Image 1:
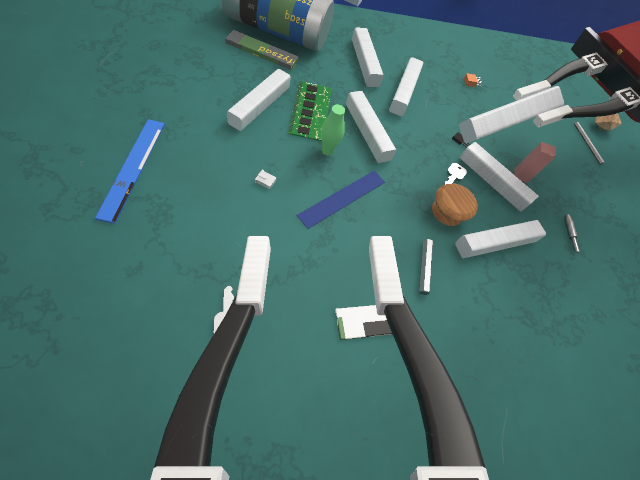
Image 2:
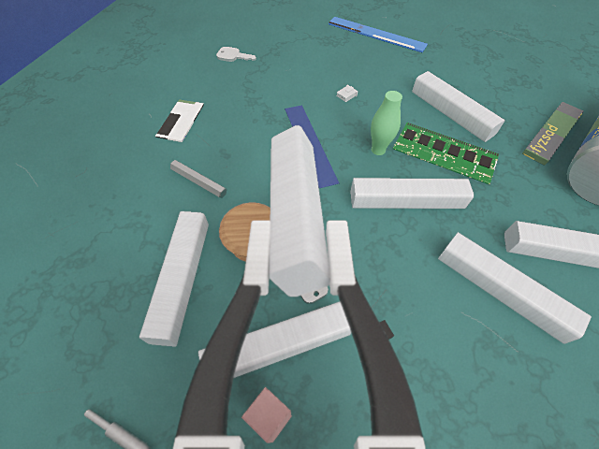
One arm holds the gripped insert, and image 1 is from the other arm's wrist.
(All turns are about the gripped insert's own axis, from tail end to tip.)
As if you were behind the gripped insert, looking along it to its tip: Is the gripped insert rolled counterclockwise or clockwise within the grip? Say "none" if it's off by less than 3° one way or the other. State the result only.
counterclockwise

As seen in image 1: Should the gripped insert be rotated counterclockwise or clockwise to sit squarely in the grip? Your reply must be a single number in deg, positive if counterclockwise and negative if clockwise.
28
